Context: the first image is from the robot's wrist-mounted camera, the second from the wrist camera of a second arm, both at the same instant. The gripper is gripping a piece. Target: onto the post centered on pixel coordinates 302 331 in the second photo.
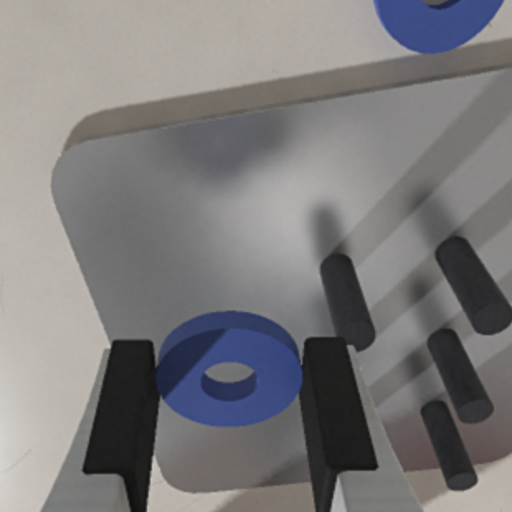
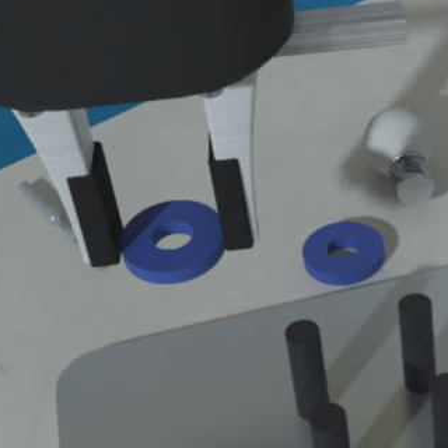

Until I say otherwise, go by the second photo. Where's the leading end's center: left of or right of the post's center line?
Left
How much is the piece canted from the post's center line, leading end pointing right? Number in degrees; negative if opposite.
0
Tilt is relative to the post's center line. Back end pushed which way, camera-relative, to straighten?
Away from the camera.
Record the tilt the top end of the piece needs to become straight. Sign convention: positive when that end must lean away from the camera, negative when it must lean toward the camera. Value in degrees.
4°
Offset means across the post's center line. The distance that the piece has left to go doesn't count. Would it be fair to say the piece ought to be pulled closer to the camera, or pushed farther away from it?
pulled
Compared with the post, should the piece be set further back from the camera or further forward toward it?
Further forward
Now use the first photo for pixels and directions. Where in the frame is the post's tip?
(356, 337)
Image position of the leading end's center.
(228, 363)
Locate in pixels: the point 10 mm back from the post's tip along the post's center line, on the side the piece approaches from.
(365, 369)
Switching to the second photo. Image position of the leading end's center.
(175, 248)
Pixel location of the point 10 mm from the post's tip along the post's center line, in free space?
(297, 301)
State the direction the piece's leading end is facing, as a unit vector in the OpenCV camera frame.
[0.01, 0.75, 0.66]
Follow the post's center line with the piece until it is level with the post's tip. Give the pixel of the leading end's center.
(189, 312)
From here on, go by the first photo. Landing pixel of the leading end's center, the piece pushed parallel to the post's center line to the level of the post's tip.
(228, 292)
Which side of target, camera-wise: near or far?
Near.
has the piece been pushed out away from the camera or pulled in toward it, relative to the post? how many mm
pulled in toward the camera, 16.6 mm
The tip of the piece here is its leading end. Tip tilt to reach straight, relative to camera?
4° away from the camera.
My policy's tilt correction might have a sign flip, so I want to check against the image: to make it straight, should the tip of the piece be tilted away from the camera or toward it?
The tip should be tilted away from the camera.
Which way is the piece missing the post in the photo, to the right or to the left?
It's missing it to the left.
